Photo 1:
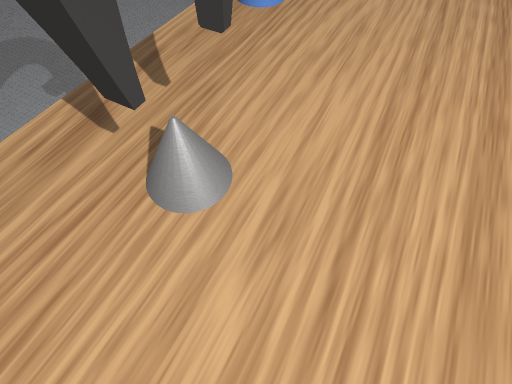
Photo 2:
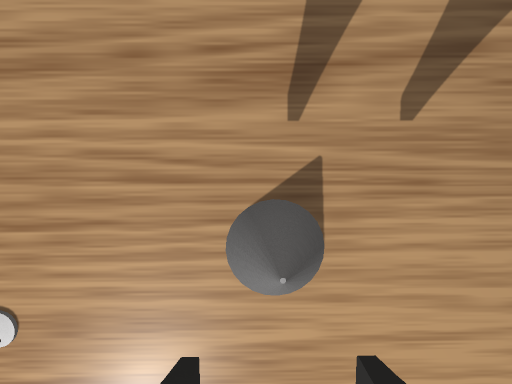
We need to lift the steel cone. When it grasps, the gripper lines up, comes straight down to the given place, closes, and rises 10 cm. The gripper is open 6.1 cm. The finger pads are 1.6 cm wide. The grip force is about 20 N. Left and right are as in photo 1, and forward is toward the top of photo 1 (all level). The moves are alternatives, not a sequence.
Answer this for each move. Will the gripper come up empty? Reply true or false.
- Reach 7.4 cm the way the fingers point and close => true
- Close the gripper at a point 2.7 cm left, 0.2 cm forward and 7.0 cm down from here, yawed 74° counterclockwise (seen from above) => true
